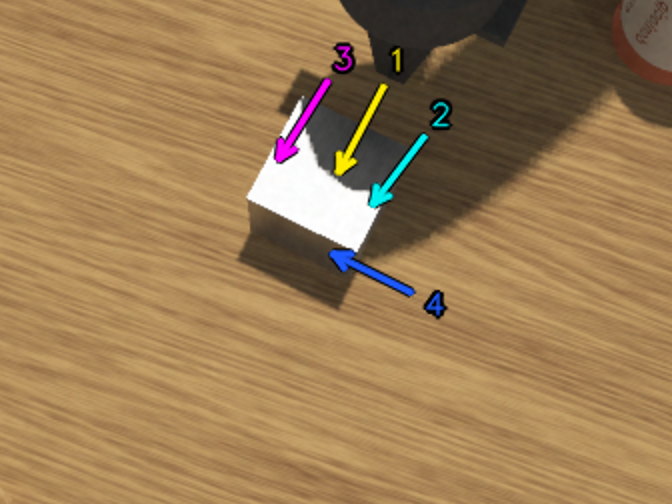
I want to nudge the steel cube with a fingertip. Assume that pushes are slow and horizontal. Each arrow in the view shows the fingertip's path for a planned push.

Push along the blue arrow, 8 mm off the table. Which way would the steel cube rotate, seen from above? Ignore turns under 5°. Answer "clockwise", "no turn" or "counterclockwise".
clockwise
